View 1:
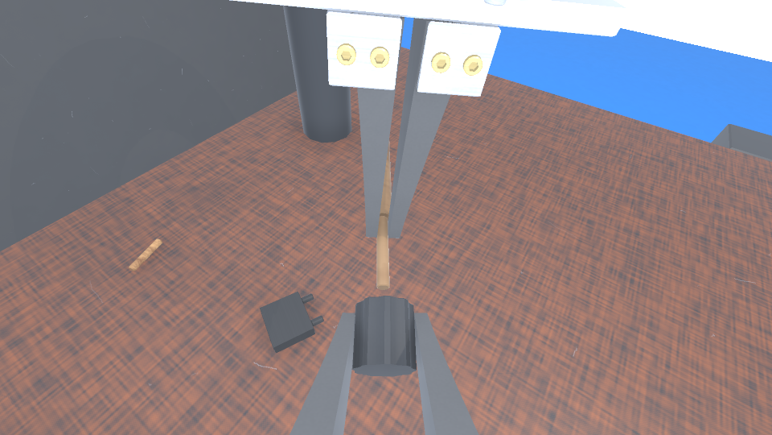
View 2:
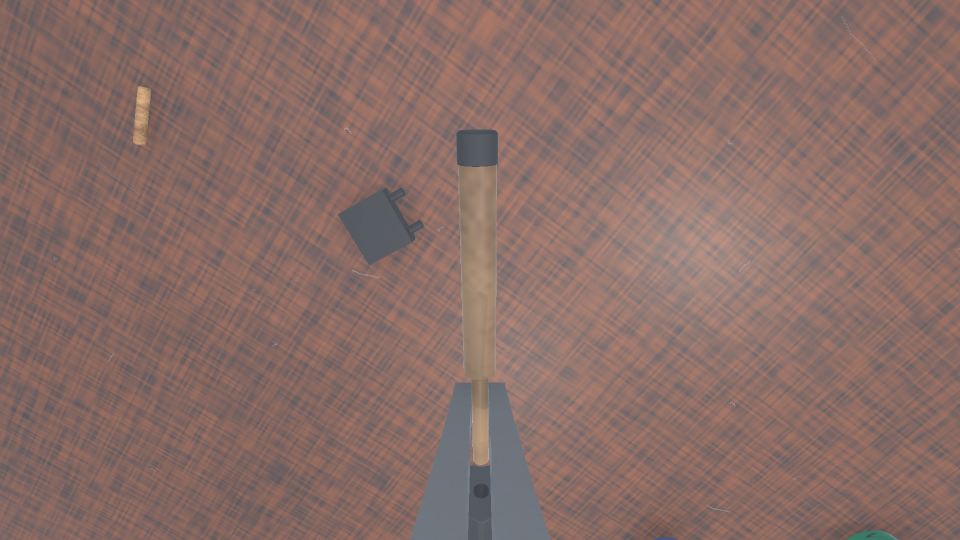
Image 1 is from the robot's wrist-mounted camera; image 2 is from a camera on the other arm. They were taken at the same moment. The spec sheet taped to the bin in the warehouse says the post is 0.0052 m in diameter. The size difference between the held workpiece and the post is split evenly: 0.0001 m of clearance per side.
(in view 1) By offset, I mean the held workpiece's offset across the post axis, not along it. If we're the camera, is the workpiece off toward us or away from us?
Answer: toward us
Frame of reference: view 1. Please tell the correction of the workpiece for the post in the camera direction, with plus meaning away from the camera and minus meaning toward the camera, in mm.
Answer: +4 mm
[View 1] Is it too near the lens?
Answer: Yes
